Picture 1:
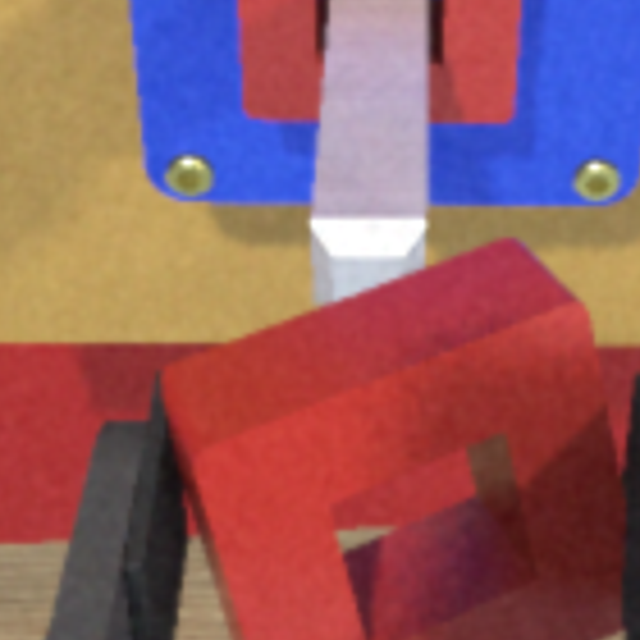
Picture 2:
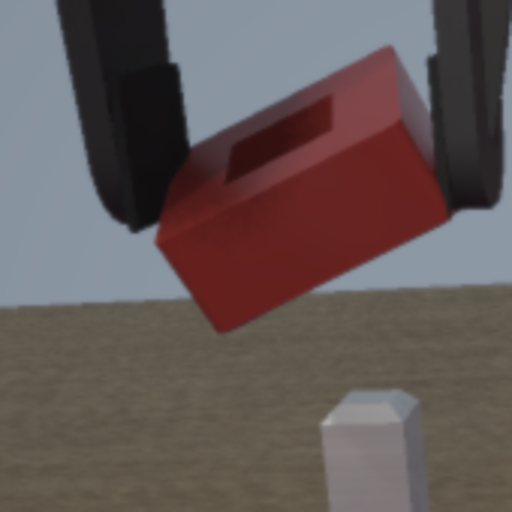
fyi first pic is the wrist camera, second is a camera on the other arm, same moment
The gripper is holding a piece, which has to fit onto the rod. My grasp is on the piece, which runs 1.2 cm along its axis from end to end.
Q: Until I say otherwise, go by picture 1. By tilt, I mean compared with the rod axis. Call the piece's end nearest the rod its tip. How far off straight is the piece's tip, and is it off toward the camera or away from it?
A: 19.4°, away from the camera
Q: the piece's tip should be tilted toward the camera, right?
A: yes
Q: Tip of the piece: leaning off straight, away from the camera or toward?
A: Away
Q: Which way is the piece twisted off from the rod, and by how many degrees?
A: Counterclockwise, 10.0°
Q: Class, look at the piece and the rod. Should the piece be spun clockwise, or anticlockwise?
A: clockwise
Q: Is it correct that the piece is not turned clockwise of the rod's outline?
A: Yes
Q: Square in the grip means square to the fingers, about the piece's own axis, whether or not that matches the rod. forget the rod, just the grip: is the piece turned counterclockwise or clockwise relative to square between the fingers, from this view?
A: counterclockwise
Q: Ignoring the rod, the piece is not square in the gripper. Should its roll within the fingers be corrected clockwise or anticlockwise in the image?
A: Clockwise
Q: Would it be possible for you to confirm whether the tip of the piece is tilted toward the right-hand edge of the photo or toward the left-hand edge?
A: It is tilted toward the left-hand edge.
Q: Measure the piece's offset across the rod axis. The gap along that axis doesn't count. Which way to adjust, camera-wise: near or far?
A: Far.
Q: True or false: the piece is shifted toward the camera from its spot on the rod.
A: True
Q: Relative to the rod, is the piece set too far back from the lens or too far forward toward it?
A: Too far forward toward the lens, 1.2 mm.
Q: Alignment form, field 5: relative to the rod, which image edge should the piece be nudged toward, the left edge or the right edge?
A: Left edge
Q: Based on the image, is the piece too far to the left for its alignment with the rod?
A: No
